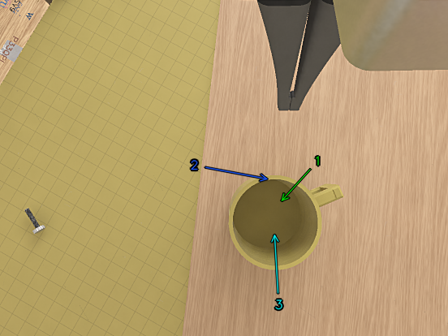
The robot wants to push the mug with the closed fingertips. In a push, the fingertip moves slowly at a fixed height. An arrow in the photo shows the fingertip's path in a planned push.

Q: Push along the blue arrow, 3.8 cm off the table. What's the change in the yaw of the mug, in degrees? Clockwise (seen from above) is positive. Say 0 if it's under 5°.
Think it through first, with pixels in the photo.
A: The push goes from (205, 167) to (266, 178).
In the photo, it goes mostly right.
The center of mass is at (274, 213).
The push's line passes above the center of mass.
Pushing right, above the center of mass, turns it clockwise.
Answer: 16
